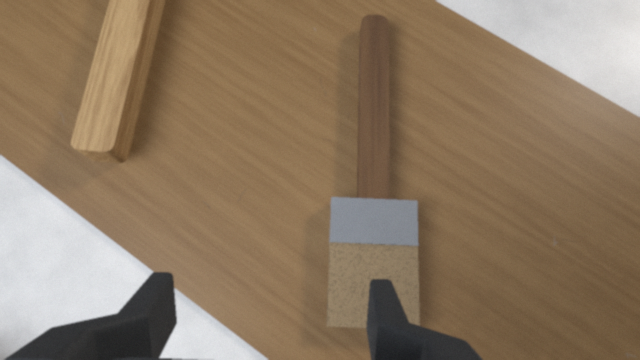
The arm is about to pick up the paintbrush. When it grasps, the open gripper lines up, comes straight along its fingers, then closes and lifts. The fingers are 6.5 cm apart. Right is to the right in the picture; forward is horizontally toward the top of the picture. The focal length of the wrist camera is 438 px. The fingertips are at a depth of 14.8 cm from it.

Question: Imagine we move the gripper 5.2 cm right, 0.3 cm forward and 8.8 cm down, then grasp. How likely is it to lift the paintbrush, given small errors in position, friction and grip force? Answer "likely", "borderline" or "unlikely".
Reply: borderline

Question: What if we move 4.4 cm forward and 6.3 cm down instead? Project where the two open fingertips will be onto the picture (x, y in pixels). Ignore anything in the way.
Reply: (221, 212) and (350, 216)

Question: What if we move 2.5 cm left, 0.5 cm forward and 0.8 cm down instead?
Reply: (113, 284) and (295, 290)

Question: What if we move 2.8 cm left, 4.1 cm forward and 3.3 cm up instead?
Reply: (58, 149) and (281, 157)

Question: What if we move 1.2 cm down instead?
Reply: (185, 300) and (363, 306)

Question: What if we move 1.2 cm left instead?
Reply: (139, 299) and (332, 305)
